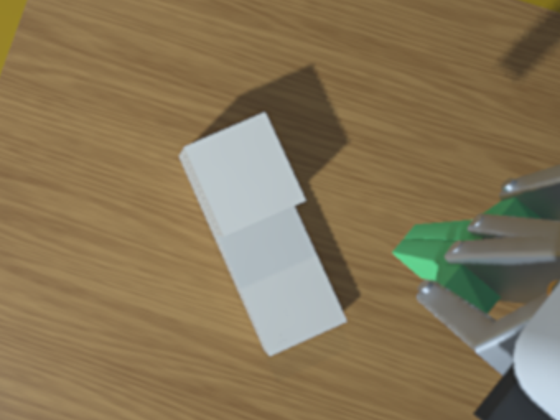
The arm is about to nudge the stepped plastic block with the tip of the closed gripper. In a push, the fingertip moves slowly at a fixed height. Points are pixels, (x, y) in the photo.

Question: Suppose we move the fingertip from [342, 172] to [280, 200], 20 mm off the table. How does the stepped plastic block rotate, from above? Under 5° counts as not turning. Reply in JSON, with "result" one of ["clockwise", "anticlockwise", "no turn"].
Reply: {"result": "no turn"}
